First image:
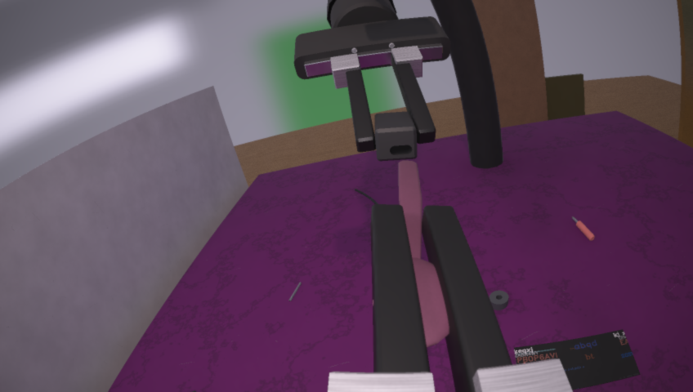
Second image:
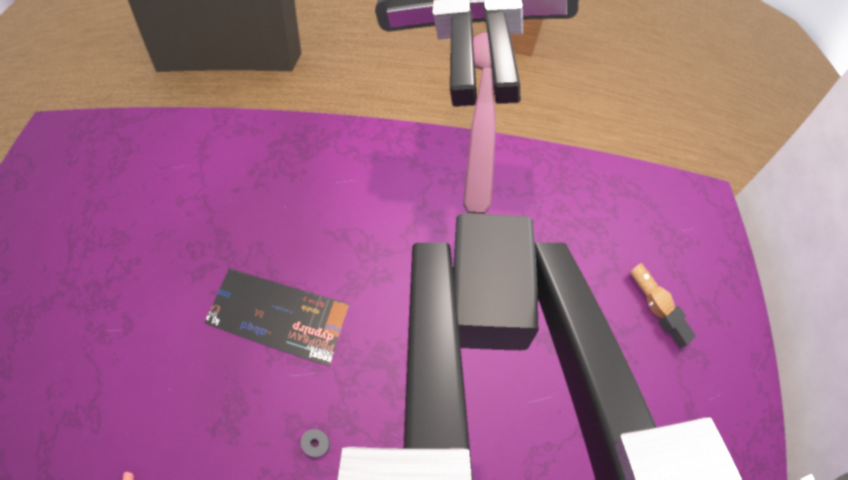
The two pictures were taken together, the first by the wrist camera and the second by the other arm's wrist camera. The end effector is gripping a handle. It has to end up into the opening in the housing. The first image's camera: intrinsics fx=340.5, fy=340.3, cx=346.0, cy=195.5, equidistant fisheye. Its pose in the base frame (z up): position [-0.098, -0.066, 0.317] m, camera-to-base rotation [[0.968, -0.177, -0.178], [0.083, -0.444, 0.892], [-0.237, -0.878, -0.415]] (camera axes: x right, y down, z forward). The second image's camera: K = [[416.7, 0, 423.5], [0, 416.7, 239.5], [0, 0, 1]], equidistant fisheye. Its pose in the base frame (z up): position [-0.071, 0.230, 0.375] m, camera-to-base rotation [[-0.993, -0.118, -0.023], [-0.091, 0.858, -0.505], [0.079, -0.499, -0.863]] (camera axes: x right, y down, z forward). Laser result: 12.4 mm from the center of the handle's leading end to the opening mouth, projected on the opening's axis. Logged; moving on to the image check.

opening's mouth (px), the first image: (400, 150)
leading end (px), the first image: (407, 162)
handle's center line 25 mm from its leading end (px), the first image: (408, 178)
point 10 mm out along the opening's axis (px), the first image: (402, 155)
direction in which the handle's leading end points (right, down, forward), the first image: [0.13, -0.46, 0.88]
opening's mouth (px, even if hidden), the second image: (484, 234)
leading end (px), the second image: (476, 213)
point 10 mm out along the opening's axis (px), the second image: (484, 212)
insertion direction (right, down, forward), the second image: [-0.09, 0.84, -0.54]
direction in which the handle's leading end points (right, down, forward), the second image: [-0.14, 0.85, -0.51]
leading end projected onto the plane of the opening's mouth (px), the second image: (475, 239)
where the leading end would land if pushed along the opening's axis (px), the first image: (406, 155)
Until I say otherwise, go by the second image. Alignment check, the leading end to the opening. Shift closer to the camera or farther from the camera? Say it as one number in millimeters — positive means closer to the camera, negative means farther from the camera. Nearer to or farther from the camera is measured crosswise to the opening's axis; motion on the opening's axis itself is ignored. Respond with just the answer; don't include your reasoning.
3.5
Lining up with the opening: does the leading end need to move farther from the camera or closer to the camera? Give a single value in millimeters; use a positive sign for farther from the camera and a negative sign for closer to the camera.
-3.5
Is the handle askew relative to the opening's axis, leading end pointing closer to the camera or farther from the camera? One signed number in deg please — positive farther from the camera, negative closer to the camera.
1.3
